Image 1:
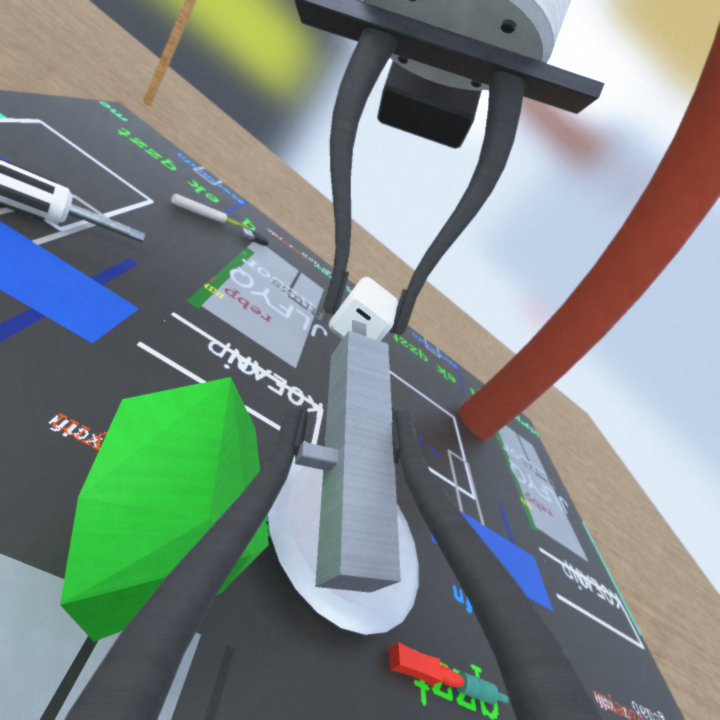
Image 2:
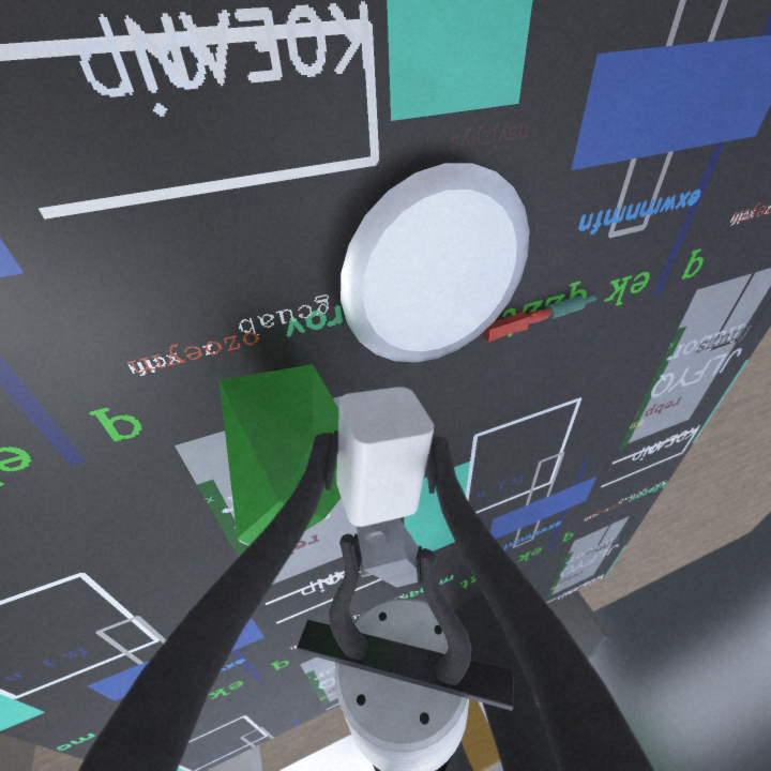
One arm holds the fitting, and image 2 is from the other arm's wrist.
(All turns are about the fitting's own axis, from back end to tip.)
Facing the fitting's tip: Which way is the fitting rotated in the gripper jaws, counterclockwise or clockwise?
counterclockwise
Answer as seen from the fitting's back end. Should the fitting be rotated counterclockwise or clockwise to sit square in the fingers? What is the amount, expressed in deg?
counterclockwise, 24 degrees
